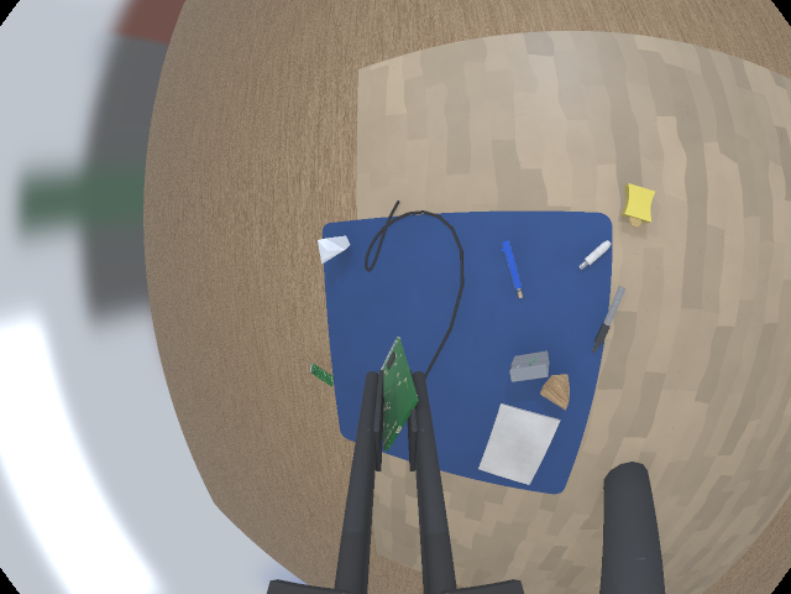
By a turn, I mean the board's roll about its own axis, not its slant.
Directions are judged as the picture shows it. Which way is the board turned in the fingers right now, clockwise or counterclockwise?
clockwise

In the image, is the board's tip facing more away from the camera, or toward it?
away
